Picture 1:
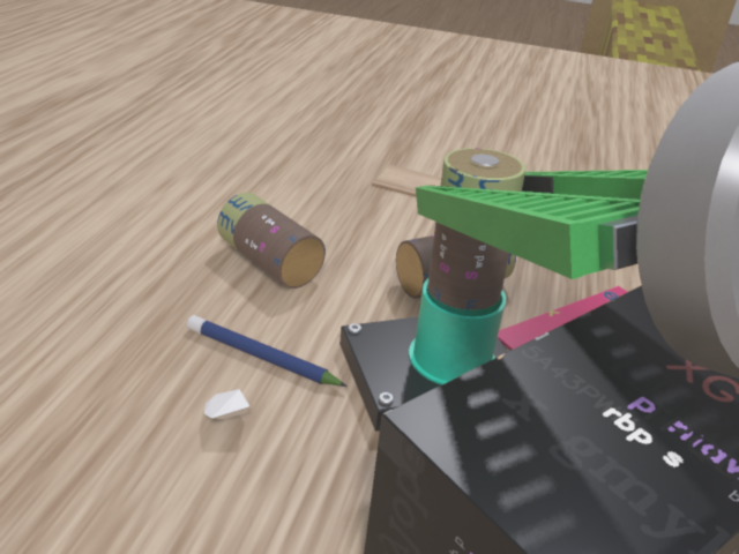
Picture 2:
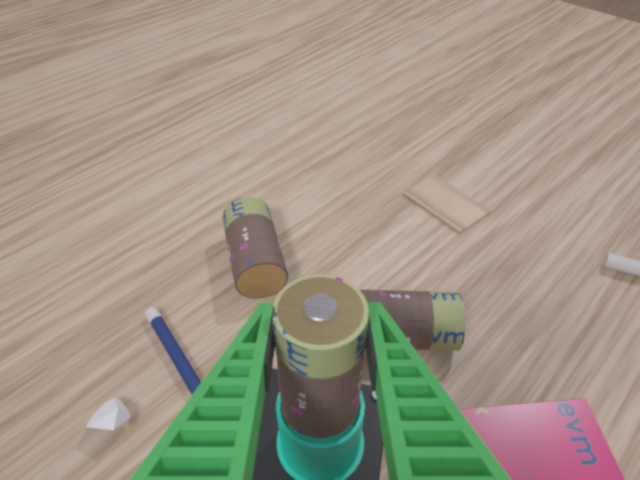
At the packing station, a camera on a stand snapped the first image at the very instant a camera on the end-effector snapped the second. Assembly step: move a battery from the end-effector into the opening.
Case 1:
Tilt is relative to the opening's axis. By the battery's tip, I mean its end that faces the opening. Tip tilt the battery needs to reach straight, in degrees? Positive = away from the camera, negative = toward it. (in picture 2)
+2.5°
